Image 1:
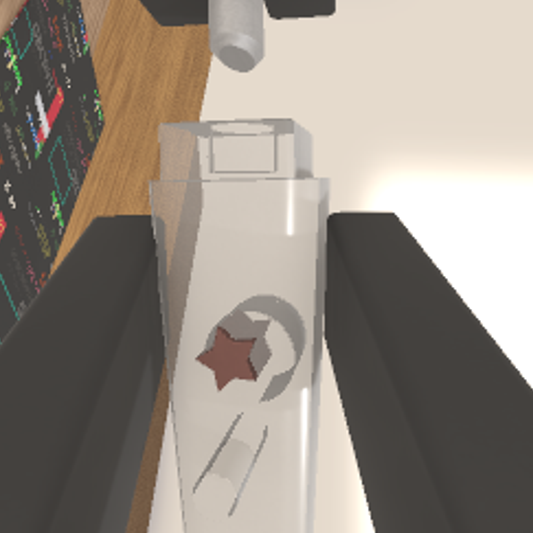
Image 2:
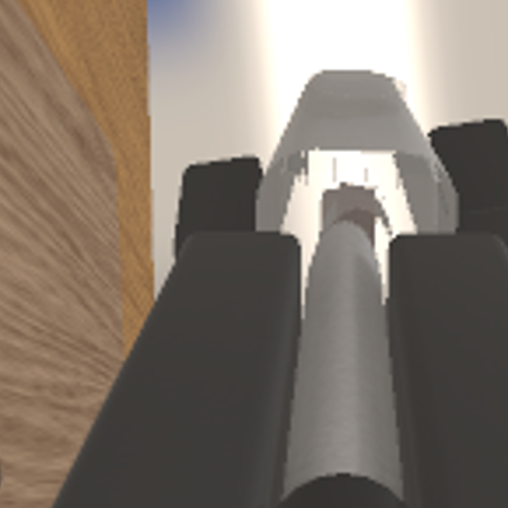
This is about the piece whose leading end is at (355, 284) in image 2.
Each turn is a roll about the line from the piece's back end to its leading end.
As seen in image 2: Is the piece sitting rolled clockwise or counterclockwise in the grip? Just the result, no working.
Clockwise
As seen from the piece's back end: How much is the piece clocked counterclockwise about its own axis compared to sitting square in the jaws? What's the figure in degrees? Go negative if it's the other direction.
11
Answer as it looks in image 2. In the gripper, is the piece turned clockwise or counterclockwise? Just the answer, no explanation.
Clockwise
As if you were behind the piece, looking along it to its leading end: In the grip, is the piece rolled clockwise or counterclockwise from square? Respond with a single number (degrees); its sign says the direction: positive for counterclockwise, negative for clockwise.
11
